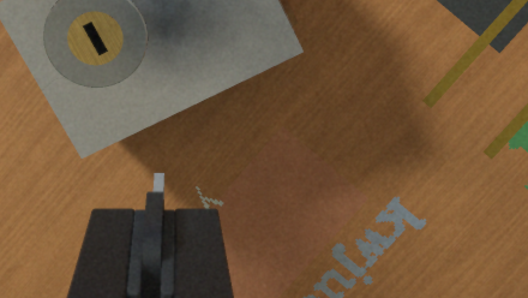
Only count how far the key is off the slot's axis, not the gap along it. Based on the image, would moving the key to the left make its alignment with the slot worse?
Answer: No

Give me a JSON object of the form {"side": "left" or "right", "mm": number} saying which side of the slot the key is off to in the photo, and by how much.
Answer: {"side": "right", "mm": 20.6}

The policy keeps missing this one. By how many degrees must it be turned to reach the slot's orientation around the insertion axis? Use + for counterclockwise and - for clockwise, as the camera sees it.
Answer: 27.1°

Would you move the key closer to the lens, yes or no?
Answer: Yes

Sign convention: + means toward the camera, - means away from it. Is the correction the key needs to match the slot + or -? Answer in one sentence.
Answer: The correction is +.

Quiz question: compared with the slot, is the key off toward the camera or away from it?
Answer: Away from it
